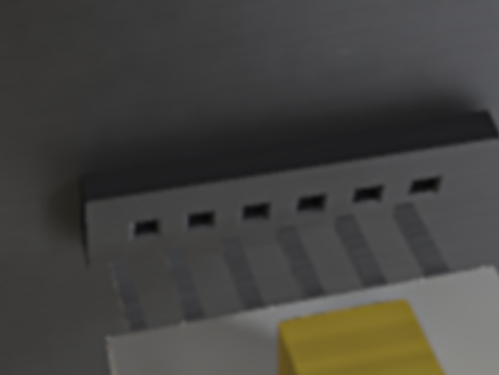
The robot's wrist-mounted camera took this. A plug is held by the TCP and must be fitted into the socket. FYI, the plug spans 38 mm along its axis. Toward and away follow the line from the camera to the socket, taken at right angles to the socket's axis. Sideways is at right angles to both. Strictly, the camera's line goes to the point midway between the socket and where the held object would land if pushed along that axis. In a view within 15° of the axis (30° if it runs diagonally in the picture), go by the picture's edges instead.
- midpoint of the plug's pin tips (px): (257, 237)
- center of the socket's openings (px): (282, 209)
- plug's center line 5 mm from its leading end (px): (272, 274)
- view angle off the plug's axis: 46 degrees
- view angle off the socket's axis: 54 degrees
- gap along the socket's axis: 4.1 mm
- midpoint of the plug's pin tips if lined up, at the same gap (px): (293, 242)
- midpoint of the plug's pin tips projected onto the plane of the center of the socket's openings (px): (247, 204)
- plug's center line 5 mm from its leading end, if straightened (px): (271, 281)
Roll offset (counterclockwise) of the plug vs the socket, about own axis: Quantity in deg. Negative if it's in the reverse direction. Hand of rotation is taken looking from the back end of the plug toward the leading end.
+3
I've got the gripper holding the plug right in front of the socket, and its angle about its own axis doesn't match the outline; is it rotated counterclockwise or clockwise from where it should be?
It's rotated 3° counterclockwise from where it should be.
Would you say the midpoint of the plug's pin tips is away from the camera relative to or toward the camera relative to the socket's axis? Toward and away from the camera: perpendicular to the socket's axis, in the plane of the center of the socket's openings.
toward
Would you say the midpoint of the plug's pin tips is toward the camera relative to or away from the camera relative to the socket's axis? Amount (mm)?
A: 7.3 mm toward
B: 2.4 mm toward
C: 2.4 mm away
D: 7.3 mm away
B
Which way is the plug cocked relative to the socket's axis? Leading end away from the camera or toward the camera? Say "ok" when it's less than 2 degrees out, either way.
away
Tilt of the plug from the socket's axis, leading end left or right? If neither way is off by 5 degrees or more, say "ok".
ok
